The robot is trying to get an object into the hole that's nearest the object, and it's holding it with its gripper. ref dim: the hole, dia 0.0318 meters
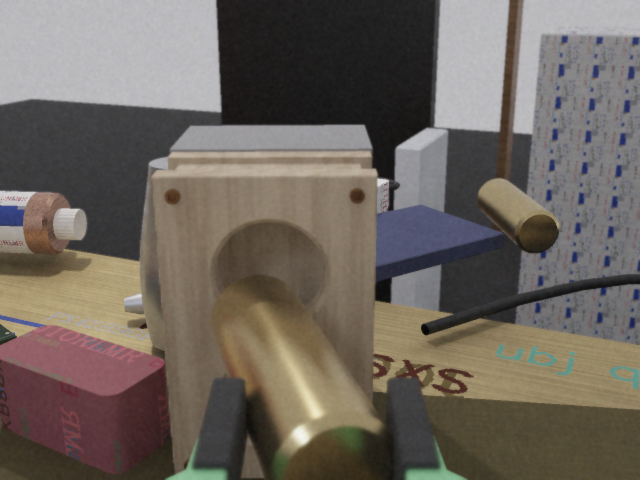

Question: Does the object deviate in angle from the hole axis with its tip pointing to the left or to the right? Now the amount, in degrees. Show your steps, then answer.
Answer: Tip at (254, 315)
50 mm back along its center line: (301, 406)
If it were straight, that would be at (237, 411)
The difference has a component of 63.1 px to the right
At about 4.5 px/mm, that's 63.1 / 4.5 = 14.0 mm
Its rear end leans asin(14.0 / 50) = 16° that way, so its tip points to the left
=> 16 degrees left
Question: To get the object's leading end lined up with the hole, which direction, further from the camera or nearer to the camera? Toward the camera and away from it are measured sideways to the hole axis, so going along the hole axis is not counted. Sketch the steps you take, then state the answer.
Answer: Tip at (254, 315), hole at (270, 276)
Gap along the axis ≈ 3.3 mm
Pushed straight in, it lands at (255, 310)
Its miss has a component of 36.1 px further from the camera
Scale that way ≈ 3.22 px/mm
Offset = 36.1 / 3.22 = 11.2 mm
=> nearer
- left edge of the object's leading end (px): (216, 313)
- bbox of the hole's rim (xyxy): [214, 223, 325, 326]
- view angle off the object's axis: 27 degrees
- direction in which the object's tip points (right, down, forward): [-0.28, -0.31, 0.91]
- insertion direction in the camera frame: [0.00, -0.32, 0.95]
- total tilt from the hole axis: 17 degrees
